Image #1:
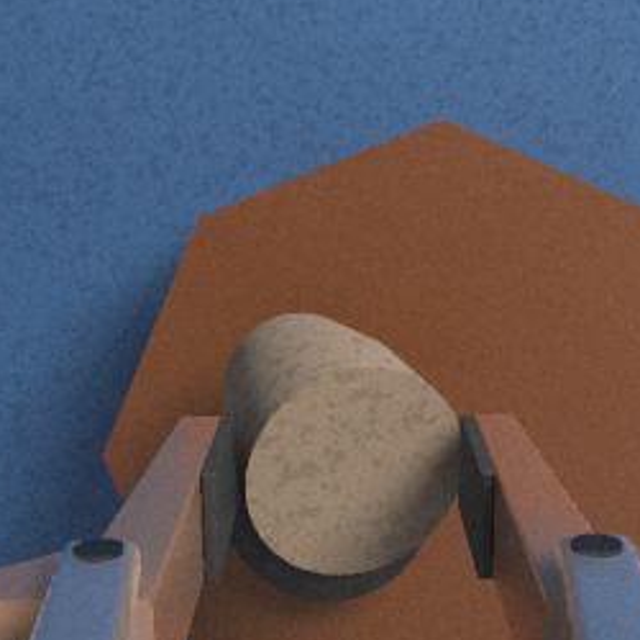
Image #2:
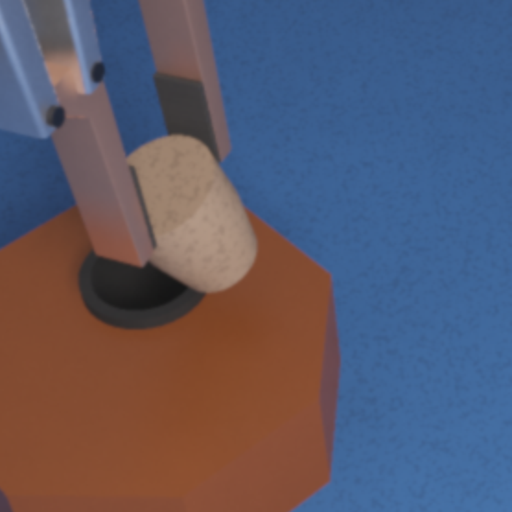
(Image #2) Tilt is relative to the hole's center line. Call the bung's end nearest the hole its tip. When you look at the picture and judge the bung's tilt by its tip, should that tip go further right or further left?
The tip should go further left.

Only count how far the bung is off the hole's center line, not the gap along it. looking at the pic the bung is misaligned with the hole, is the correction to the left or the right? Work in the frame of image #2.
to the left

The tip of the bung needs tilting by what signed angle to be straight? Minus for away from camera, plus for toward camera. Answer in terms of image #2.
+6°

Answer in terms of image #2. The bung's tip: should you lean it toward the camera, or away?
toward

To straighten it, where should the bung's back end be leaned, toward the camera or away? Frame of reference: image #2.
It should be leaned away from the camera.

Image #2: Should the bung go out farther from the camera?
Yes
